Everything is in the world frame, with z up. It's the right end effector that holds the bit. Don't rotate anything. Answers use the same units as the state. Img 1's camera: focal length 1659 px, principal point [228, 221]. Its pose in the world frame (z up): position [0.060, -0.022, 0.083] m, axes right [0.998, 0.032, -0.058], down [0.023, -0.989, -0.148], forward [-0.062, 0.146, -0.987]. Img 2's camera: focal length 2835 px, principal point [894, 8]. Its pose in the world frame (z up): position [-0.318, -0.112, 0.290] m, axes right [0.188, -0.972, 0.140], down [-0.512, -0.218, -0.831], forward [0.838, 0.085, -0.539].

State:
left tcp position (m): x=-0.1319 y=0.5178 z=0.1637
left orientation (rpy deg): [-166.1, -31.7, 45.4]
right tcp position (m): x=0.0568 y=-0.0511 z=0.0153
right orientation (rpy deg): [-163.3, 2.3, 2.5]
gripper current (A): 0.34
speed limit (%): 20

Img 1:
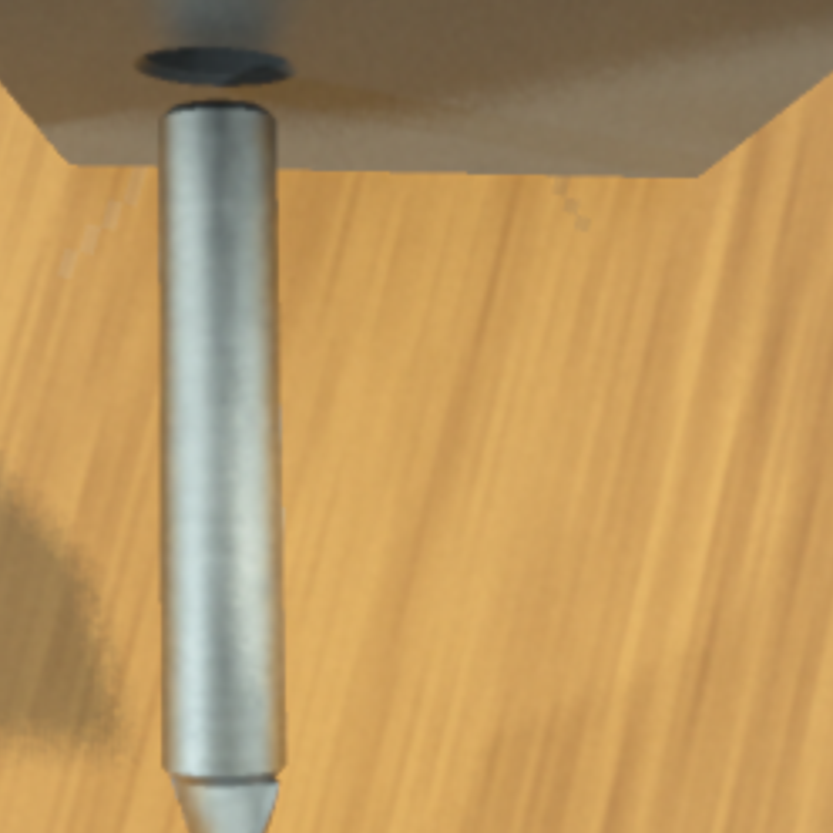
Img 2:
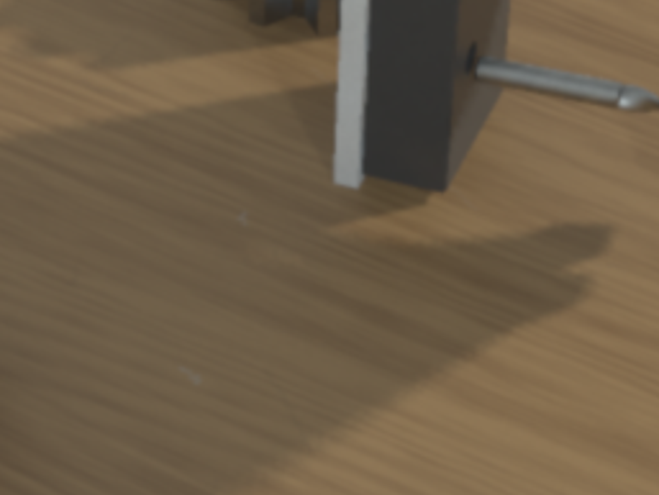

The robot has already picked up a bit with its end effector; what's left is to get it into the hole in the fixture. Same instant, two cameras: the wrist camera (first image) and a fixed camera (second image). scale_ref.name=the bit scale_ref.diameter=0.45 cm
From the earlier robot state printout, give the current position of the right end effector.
x=0.0568 y=-0.0511 z=0.0153
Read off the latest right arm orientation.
[-163.3, 2.3, 2.5]
